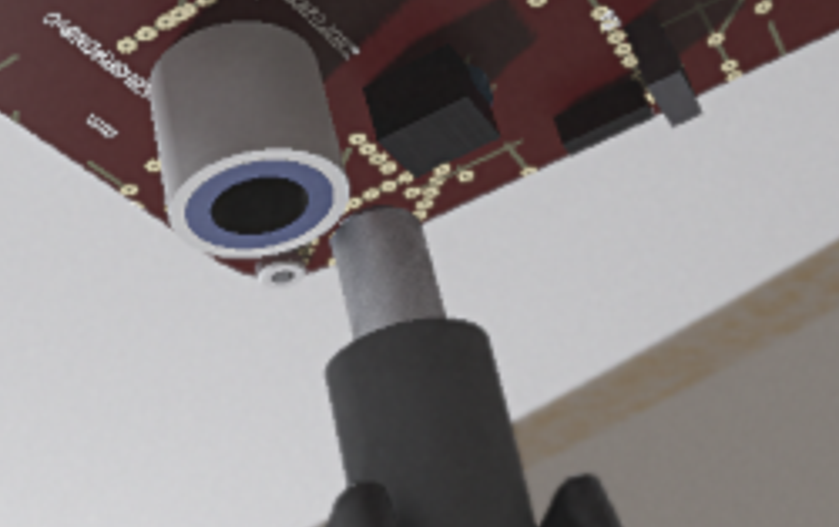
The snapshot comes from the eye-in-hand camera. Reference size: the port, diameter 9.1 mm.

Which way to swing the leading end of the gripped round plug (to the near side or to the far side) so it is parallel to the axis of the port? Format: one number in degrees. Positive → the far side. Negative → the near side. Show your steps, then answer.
Leading end at (373,222)
20 mm back along its center line: (422,422)
If it were straight, that would be at (418,418)
The difference has a component of 4.9 px to the far side
At about 4.97 px/mm, that's 4.9 / 4.97 = 1.0 mm
Its rear end leans asin(1.0 / 20) = 3° that way, so its leading end points to the near side
Answer: 3
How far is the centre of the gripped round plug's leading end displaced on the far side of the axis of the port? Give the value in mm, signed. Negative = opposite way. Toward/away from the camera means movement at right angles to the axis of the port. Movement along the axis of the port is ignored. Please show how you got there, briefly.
Leading end at (373,222), port at (259,206)
Gap along the axis ≈ 1.6 mm
Pushed straight in, it lands at (369,208)
Its miss has a component of 25.0 px to the far side
Scale that way ≈ 6.2 px/mm
Offset = 25.0 / 6.2 = 4.0 mm
Answer: 4.0
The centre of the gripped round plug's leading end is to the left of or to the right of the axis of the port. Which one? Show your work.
Leading end at (373,222), port at (259,206)
Gap along the axis ≈ 1.6 mm
Pushed straight in, it lands at (369,208)
Its miss has a component of 107.0 px right
Scale that way ≈ 10.93 px/mm
Offset = 107.0 / 10.93 = 9.8 mm
Answer: Right
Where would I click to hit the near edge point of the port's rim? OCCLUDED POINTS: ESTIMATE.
(251,177)
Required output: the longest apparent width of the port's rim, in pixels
100
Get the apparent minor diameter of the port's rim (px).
57
